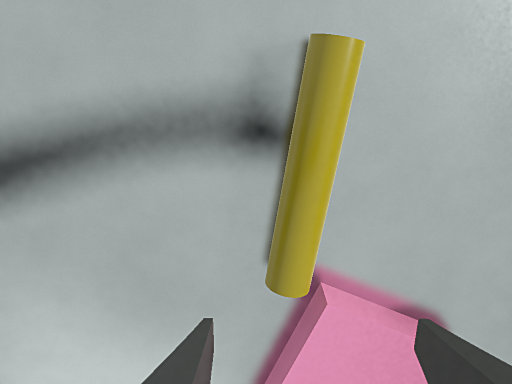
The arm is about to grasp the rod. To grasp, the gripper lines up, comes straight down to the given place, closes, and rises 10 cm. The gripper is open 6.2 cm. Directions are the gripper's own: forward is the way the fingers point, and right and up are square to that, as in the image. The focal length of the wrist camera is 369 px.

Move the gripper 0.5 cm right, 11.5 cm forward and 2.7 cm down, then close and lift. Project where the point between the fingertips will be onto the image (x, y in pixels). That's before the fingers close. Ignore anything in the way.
(292, 247)

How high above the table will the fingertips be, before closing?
2.6 cm

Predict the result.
It slips out of the fingers as they lift.

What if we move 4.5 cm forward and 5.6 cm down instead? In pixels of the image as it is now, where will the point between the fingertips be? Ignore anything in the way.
(294, 370)

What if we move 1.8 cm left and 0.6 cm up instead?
(256, 316)
